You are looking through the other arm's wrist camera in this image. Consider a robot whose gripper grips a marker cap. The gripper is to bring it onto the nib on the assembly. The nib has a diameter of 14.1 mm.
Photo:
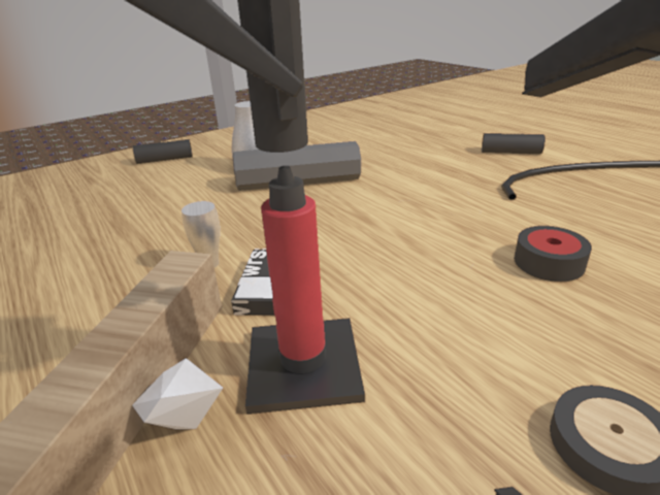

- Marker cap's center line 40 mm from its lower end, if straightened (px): [269, 17]
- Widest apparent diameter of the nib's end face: 12 px
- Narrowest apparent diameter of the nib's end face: 4 px
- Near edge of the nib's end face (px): [284, 169]
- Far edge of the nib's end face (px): [284, 165]
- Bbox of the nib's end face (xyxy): [278, 165, 290, 169]
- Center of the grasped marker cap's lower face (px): [281, 144]
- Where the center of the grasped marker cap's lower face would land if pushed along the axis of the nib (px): [284, 167]
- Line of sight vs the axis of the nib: 69°
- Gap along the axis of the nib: 8.8 mm
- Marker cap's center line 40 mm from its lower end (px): [270, 17]
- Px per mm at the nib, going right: 2.8
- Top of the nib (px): [284, 167]
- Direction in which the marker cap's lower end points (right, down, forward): [0.04, 0.86, 0.51]
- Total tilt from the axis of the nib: 0°
